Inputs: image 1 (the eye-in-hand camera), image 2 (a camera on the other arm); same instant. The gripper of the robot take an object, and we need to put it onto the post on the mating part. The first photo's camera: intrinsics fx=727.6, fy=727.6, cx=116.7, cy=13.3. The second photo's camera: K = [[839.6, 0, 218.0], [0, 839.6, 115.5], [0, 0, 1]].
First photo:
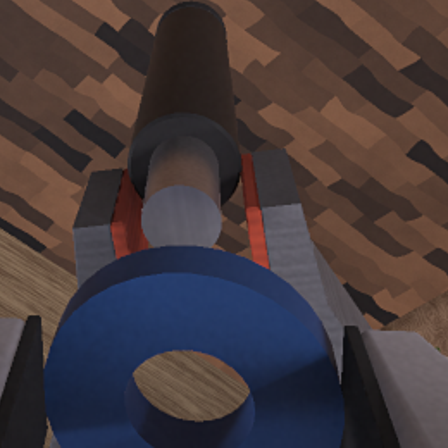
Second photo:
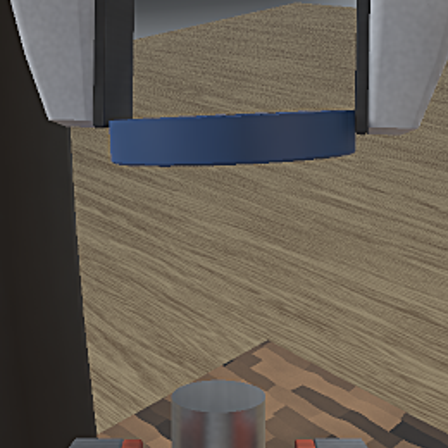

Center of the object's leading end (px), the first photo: (191, 369)
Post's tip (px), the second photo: (218, 395)

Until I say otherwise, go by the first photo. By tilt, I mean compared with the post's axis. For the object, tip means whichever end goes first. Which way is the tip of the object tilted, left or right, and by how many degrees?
Right, 2 degrees

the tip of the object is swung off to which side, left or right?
right
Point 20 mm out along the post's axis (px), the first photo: (176, 306)
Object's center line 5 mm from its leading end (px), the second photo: (231, 117)
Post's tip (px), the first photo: (181, 222)
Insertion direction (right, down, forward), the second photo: [0.00, 1.00, 0.01]

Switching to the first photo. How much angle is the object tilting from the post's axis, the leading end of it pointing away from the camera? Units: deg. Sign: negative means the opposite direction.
0

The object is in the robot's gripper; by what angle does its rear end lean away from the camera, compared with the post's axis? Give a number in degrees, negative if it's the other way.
0
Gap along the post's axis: 30.1 mm
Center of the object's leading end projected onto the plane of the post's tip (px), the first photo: (194, 225)
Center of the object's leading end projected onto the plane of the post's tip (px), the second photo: (233, 397)
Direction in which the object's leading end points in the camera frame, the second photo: [0.04, 1.00, 0.01]
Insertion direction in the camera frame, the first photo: [0.11, -0.23, 0.97]
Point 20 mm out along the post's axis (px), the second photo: (218, 237)
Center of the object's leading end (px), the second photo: (233, 157)
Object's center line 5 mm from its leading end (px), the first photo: (189, 404)

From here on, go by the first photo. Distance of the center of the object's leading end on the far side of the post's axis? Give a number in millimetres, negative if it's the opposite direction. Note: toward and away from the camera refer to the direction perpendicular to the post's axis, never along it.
0.4

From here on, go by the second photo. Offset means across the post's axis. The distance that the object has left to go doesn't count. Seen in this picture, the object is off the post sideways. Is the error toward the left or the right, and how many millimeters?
Toward the right, 1.9 mm
